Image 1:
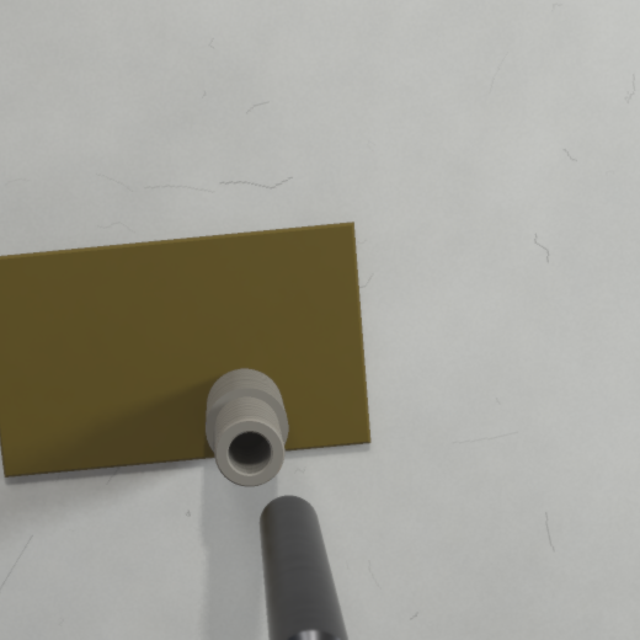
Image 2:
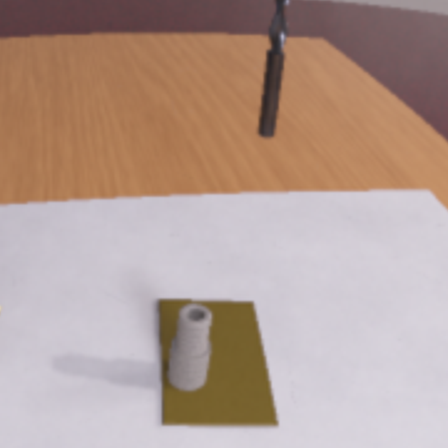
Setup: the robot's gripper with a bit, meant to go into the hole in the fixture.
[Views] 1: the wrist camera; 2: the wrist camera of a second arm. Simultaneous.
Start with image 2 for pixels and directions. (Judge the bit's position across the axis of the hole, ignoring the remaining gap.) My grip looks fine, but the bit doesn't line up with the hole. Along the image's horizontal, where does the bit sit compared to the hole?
To the right of it.
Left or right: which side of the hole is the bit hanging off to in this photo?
right
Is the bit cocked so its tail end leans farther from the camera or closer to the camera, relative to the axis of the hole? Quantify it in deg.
1° farther
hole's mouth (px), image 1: [249, 453]
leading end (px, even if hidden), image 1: [288, 521]
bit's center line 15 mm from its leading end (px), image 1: [298, 578]
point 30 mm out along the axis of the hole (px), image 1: [255, 504]
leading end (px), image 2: [265, 135]
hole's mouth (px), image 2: [195, 313]
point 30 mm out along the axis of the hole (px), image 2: [202, 257]
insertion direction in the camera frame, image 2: [0.02, 0.78, 0.63]
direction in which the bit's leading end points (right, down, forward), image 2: [0.02, 0.78, 0.62]
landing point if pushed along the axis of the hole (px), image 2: [236, 319]
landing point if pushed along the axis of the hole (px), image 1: [257, 363]
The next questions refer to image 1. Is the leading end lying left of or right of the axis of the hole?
right
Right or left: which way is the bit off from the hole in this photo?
It's off to the right.
